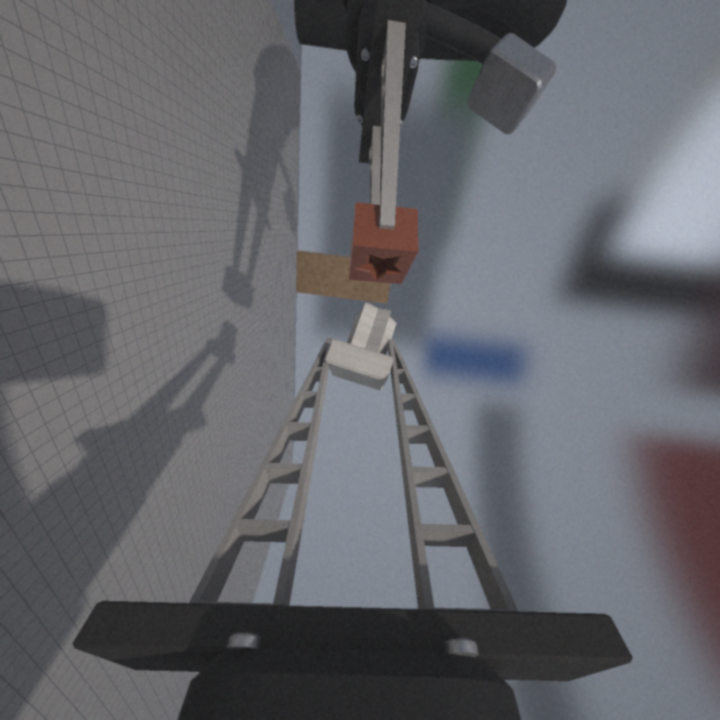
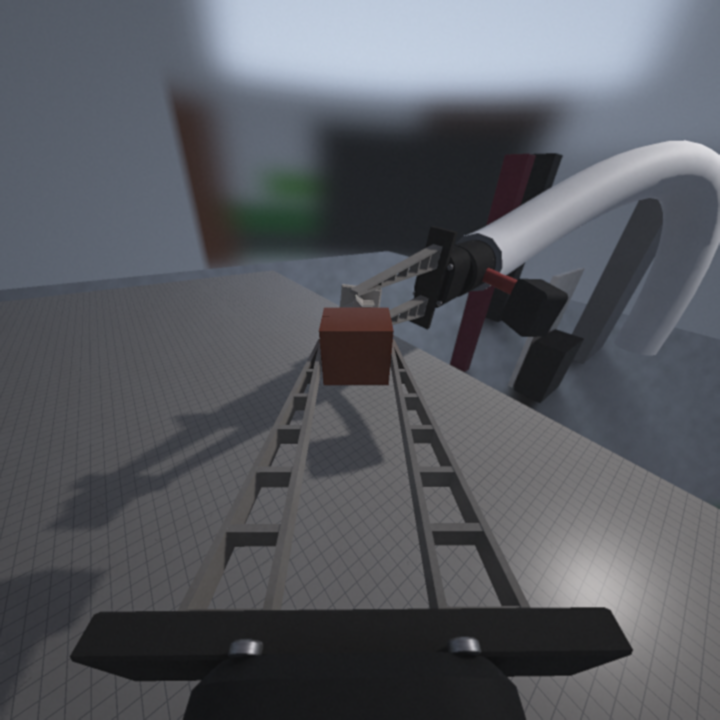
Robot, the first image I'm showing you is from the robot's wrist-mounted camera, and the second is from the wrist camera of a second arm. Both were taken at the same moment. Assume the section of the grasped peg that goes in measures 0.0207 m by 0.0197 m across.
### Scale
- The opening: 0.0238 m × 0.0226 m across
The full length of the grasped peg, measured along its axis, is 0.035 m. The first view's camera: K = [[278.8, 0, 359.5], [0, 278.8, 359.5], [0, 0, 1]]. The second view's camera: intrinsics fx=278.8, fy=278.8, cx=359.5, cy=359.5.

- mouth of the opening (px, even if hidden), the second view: (356, 334)
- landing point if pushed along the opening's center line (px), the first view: (379, 265)
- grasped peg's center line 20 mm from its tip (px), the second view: (359, 308)
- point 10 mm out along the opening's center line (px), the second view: (356, 325)
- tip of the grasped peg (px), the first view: (377, 312)
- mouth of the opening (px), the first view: (380, 267)

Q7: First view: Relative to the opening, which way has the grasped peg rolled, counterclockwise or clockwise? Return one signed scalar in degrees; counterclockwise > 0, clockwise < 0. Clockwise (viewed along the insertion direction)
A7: 6

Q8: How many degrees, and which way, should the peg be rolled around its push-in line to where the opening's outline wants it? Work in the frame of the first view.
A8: 6° clockwise.
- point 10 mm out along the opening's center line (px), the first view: (379, 284)
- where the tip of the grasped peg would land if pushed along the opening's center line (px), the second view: (359, 335)
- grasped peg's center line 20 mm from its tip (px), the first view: (365, 348)
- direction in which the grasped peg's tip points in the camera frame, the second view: [-0.01, 0.33, -0.94]
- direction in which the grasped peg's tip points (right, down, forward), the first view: [0.31, -0.92, 0.25]

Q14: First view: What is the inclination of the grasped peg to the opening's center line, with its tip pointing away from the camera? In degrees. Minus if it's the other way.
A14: 4

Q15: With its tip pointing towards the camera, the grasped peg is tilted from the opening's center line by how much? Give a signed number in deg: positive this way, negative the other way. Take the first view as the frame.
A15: -4
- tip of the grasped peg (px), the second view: (359, 313)
